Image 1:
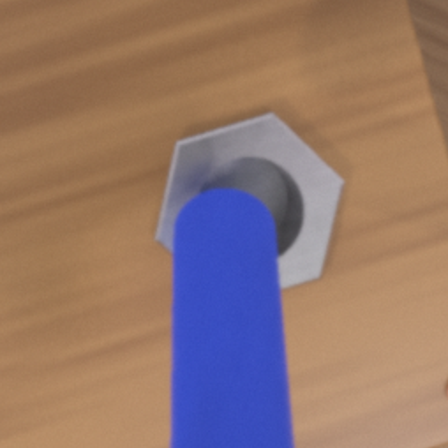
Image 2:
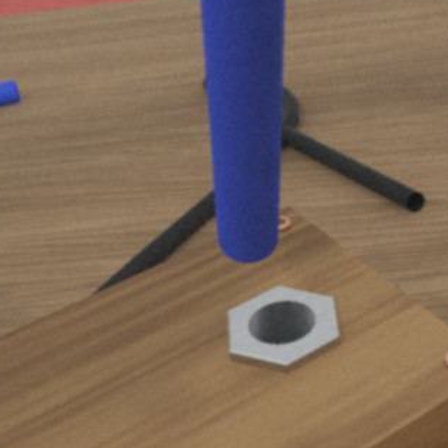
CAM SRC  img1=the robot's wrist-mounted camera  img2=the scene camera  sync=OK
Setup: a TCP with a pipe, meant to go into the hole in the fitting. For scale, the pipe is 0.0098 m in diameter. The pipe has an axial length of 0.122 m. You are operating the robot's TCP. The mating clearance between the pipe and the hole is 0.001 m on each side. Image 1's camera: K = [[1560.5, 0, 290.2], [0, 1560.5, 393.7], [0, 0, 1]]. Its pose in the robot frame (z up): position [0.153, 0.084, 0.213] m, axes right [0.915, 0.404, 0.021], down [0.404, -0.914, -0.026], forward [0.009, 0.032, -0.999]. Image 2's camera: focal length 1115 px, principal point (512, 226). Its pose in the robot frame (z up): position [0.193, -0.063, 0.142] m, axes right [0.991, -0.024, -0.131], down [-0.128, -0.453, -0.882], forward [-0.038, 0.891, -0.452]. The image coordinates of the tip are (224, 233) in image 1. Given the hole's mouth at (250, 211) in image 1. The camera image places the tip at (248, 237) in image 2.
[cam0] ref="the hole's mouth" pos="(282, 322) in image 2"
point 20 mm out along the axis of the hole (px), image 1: (261, 223)
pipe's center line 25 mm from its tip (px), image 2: (246, 156)
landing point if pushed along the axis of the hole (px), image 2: (263, 330)
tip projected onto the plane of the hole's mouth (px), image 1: (216, 219)
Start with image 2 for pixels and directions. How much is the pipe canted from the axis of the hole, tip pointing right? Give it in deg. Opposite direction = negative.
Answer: -4
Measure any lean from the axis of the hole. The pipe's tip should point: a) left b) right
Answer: b
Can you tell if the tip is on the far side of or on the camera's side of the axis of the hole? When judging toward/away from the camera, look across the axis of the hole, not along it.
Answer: camera's side
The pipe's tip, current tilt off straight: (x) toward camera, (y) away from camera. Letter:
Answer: y
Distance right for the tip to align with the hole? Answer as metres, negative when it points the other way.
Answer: 0.003
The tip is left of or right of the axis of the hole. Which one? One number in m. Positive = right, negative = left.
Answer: -0.003
